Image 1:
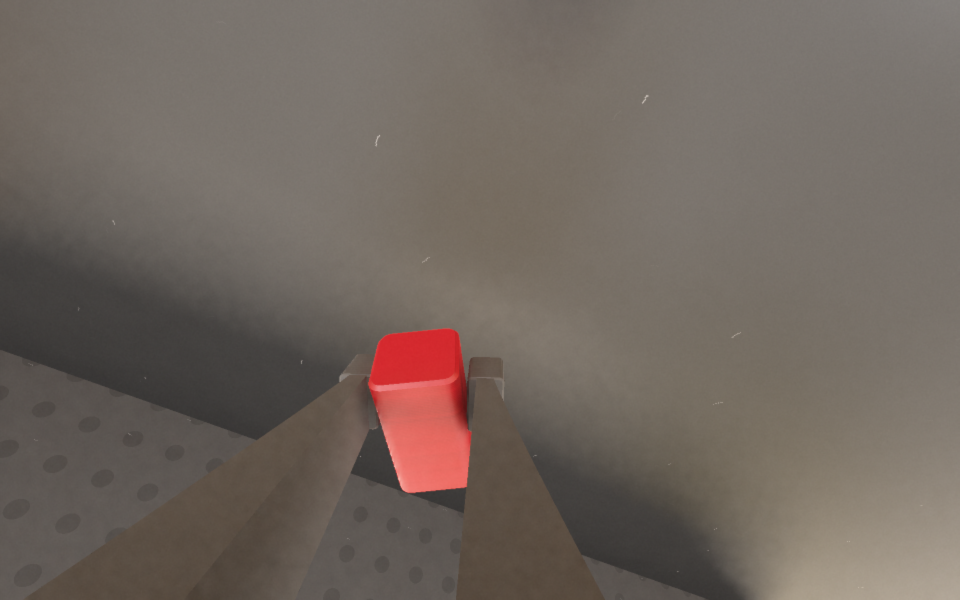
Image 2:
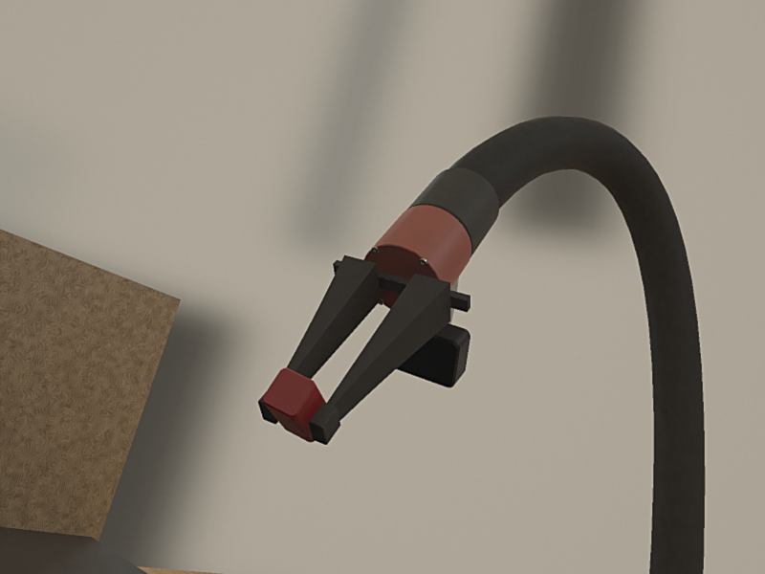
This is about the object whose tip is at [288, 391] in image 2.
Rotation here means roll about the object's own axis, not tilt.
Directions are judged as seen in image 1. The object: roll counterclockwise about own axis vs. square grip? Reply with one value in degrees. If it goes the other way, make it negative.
4.0

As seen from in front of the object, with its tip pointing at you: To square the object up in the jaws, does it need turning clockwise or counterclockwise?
counterclockwise

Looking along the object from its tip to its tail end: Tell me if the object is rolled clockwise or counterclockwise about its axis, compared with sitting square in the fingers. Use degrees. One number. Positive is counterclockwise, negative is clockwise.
-4.0

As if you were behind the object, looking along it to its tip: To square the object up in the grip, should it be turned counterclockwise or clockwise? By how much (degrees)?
4.0 degrees clockwise
